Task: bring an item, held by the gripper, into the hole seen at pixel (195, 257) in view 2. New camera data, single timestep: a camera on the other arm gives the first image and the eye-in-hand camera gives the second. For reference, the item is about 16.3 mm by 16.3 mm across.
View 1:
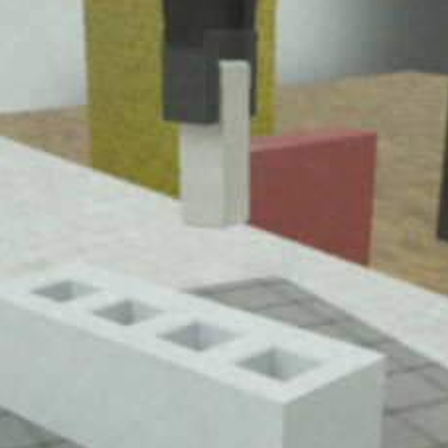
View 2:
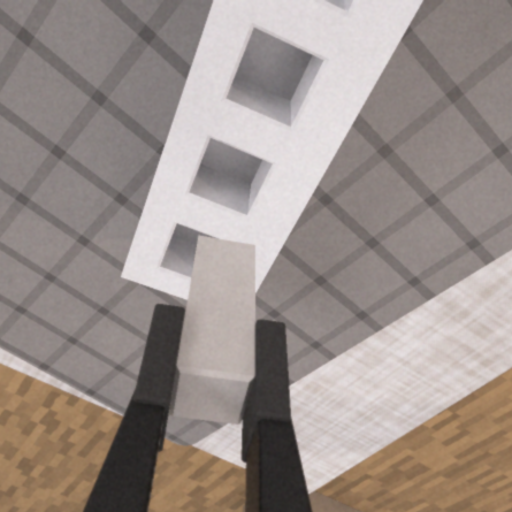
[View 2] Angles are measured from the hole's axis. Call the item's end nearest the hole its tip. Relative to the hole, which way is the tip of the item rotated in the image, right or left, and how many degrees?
Left, 2 degrees
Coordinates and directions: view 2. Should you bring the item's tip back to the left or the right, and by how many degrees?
The right, 2°
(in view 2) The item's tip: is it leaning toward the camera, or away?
away
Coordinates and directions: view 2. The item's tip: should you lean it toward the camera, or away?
toward
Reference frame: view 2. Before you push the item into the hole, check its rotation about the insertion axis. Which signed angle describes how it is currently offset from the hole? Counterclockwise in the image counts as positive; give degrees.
+12°
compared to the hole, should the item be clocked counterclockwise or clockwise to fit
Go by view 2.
clockwise
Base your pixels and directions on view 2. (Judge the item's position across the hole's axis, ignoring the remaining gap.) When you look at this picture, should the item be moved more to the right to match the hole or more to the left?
left
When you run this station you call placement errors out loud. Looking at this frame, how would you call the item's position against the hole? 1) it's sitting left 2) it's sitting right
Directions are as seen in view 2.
2
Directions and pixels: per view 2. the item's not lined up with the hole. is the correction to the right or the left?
to the left
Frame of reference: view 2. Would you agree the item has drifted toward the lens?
Yes
